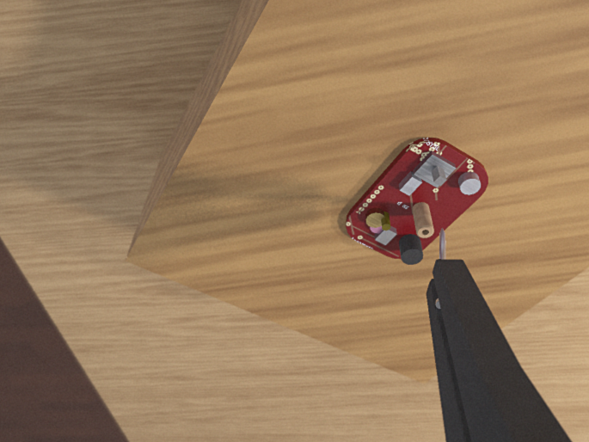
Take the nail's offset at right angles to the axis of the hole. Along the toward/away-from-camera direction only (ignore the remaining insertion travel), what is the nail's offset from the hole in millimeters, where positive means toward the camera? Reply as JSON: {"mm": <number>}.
{"mm": 1.6}
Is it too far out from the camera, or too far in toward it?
Too far in toward the camera, 1.6 mm.
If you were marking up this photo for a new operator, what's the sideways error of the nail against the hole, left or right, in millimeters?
Right, 5.5 mm
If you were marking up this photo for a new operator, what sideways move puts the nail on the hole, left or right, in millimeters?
Left, 5.5 mm
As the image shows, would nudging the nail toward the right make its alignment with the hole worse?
Yes
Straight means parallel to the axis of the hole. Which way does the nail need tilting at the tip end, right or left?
Left
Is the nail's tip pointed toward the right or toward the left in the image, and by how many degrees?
Toward the right, 8°
